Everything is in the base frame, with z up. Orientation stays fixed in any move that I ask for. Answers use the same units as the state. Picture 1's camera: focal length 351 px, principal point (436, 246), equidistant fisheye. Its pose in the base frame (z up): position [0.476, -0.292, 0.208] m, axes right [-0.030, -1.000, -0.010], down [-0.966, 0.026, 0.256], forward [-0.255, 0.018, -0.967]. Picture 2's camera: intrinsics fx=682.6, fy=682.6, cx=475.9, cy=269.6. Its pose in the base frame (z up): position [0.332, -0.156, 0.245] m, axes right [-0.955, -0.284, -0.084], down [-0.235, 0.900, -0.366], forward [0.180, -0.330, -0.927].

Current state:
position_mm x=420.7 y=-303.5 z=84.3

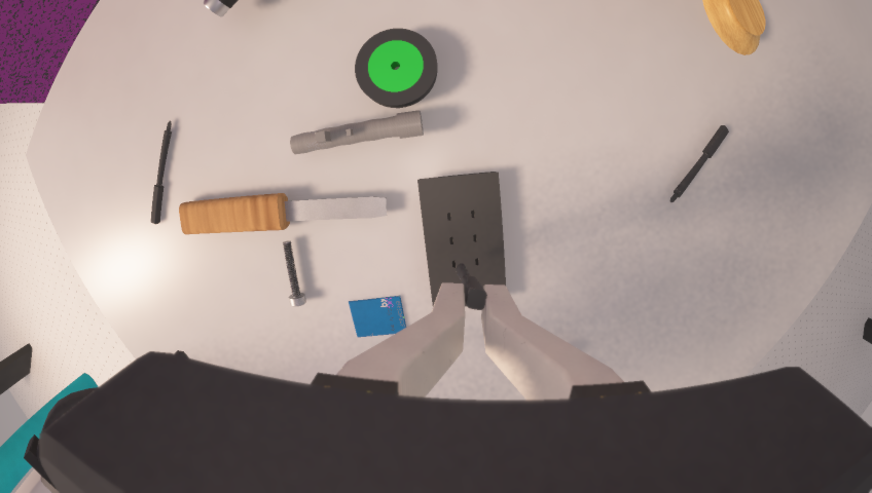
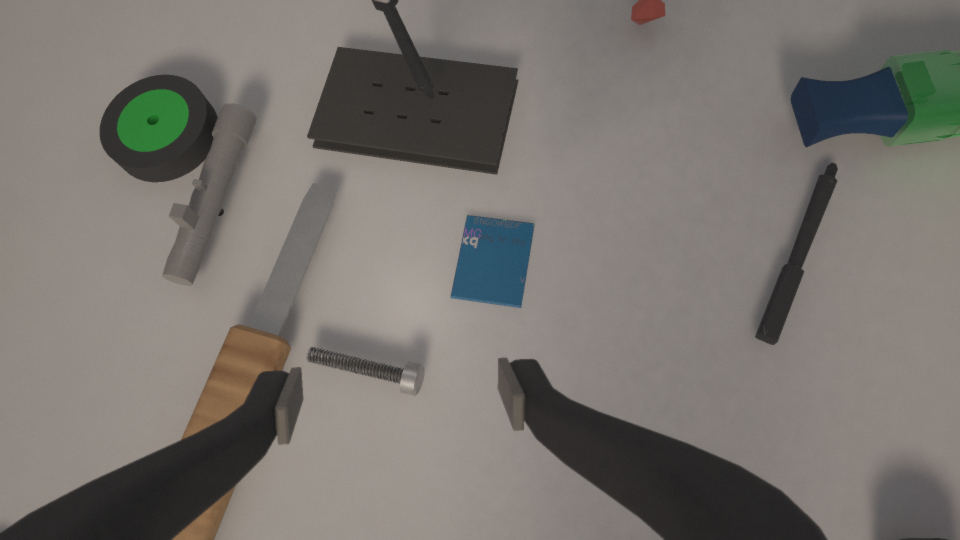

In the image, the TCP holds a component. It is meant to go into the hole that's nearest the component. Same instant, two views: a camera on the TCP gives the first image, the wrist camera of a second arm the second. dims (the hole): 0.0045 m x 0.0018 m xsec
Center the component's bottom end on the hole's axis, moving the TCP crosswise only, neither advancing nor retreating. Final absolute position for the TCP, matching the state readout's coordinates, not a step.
x=419.3 y=-300.5 z=84.3
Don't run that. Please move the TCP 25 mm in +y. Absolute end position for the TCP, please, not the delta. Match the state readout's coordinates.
x=420.7 y=-278.5 z=84.3
